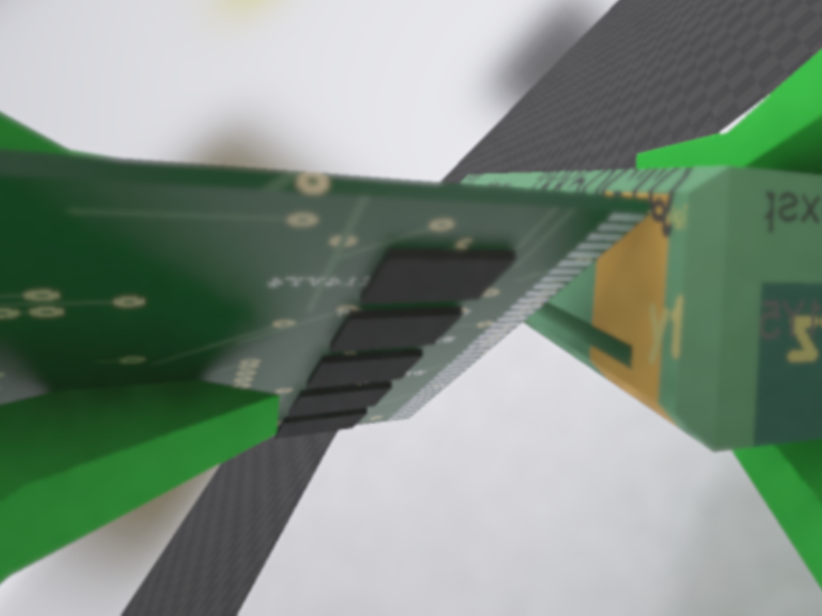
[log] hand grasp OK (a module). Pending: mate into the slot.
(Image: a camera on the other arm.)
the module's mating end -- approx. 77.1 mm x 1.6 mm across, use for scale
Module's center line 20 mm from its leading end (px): (329, 353)
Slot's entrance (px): (511, 290)
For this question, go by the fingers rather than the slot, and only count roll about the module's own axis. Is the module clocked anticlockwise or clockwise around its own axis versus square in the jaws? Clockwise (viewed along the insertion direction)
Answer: Anticlockwise
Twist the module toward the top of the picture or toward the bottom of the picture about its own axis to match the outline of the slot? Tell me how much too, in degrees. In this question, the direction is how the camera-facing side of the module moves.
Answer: Down, 31°
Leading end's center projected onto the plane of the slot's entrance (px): (524, 341)
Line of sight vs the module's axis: 67°
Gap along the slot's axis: 4.5 mm
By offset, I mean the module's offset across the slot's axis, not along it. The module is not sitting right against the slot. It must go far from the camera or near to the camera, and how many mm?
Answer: Far from the camera, by 6.7 mm.
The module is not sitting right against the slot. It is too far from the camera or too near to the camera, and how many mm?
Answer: Too near to the camera, by 6.7 mm.
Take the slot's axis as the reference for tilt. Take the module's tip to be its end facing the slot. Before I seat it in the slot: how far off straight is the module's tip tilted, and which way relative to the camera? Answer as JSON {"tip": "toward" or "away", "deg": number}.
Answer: {"tip": "away", "deg": 7}
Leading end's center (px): (492, 342)
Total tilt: 7°
